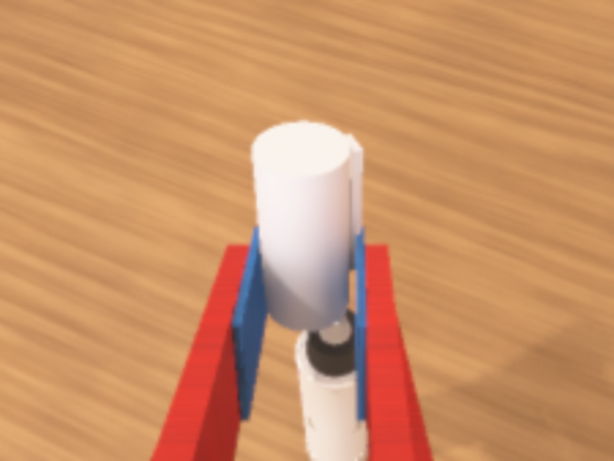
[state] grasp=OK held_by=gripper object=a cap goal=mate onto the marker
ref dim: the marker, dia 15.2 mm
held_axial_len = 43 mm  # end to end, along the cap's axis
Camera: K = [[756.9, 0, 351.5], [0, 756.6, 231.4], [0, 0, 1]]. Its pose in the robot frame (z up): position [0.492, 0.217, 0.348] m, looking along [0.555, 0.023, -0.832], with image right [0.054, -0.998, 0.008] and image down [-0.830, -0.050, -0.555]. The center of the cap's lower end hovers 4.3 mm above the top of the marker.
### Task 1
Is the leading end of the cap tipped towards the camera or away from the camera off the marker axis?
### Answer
towards
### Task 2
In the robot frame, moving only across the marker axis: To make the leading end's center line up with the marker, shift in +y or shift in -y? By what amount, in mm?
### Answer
-y, 6.3 mm
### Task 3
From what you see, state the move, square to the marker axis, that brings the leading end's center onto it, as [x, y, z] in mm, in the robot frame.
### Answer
[-1.0, -6.3, 0.0]
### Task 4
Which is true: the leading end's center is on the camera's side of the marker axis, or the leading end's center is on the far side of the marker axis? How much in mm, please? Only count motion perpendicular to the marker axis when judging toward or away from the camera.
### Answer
far side, 1.7 mm
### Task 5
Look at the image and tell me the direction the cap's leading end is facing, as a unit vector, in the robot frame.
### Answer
[-0.28, -0.01, -0.96]
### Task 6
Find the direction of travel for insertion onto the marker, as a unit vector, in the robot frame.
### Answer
[0.00, 0.00, -1.00]
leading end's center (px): (307, 302)
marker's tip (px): (334, 315)
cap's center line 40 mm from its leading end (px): (301, 158)
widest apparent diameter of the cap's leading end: 83 px
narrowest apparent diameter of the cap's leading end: 59 px
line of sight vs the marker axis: 27 degrees
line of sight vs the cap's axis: 45 degrees
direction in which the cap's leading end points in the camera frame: [-0.01, 0.77, 0.64]
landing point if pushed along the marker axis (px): (308, 310)
